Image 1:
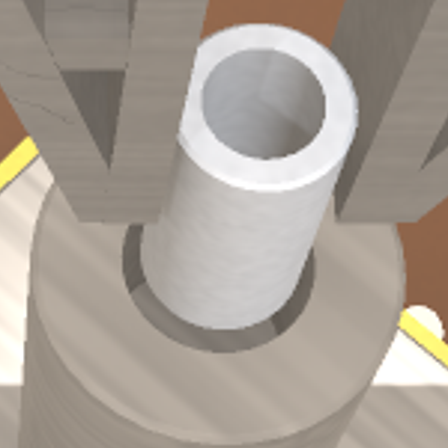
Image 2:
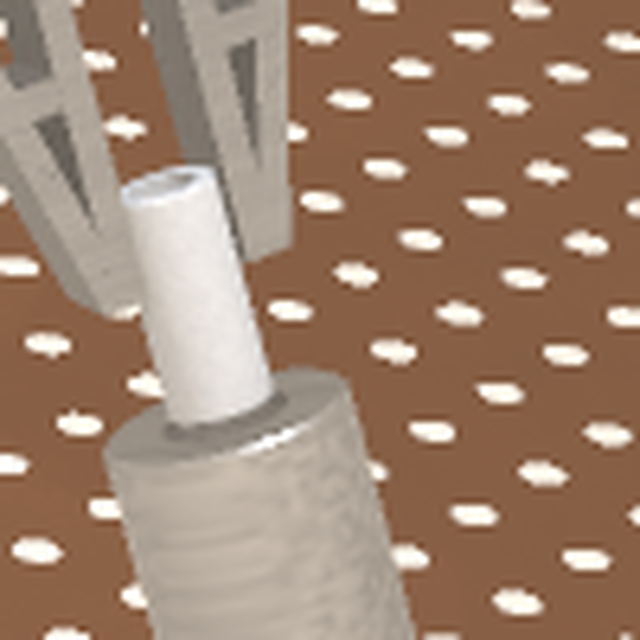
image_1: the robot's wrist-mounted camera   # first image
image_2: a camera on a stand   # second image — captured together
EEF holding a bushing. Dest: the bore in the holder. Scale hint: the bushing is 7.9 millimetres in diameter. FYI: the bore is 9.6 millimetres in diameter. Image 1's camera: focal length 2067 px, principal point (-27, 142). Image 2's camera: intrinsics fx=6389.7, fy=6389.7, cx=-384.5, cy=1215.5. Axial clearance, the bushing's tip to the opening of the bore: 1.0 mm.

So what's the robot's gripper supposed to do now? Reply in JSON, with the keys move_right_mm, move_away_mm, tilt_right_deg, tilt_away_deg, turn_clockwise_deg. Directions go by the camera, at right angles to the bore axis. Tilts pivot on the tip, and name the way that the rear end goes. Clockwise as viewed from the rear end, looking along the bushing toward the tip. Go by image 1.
{"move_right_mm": 0.0, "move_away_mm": 0.0, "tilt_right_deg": 0, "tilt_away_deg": 0, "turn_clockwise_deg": 0}
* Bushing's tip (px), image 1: (220, 254)
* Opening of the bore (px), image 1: (218, 261)
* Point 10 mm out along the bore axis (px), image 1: (241, 180)
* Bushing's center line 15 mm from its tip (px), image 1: (257, 124)
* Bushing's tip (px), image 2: (221, 403)
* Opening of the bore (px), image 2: (224, 416)
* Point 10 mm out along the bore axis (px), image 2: (189, 289)
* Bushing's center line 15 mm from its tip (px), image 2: (168, 211)
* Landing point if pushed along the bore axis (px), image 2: (224, 416)
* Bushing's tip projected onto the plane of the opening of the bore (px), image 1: (218, 262)
